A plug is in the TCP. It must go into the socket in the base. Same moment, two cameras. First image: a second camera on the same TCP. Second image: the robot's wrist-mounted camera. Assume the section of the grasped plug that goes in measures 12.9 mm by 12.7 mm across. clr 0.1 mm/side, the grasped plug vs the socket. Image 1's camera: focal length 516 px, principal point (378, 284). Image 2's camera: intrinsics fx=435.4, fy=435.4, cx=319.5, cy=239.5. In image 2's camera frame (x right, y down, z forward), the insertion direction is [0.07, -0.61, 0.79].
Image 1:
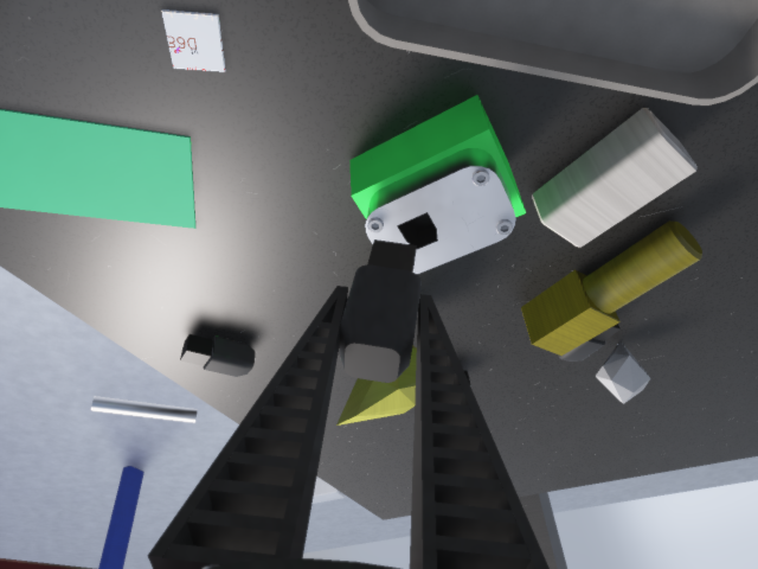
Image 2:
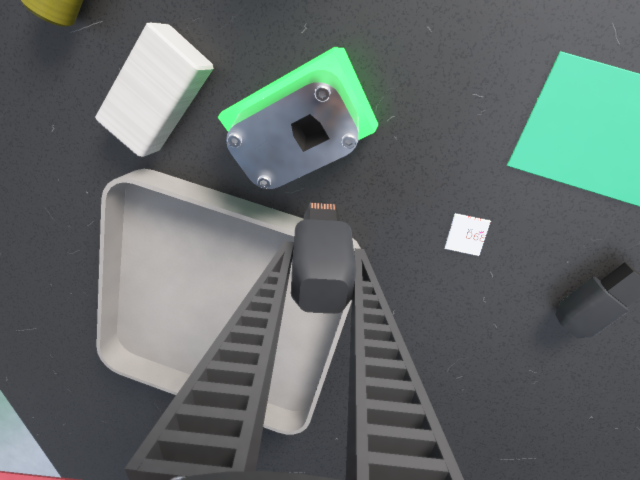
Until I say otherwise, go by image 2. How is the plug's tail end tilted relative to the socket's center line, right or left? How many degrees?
Right, 4 degrees
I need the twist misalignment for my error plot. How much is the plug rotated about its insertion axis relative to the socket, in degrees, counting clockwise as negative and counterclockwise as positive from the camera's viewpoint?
-34°
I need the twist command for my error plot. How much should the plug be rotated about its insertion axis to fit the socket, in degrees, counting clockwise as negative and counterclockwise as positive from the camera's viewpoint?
34°
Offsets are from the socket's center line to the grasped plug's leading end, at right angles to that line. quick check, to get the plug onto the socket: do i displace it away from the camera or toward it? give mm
toward the camera, 13.5 mm
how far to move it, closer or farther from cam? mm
closer, 13.5 mm
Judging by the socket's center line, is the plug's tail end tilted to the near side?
Yes
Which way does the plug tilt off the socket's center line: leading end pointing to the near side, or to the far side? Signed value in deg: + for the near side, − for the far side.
-4
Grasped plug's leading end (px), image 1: (393, 259)
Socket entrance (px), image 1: (419, 232)
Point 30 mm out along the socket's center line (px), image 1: (418, 279)
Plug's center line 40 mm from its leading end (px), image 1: (372, 358)
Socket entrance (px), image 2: (308, 132)
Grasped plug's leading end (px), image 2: (321, 218)
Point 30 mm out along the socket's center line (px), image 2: (300, 167)
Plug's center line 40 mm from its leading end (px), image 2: (323, 292)
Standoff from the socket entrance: 40.3 mm
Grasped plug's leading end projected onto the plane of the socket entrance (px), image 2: (327, 165)
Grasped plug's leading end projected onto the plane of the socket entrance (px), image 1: (399, 196)
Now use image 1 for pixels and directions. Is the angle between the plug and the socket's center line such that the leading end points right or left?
Right
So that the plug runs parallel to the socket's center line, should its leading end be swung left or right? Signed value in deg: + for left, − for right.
+5
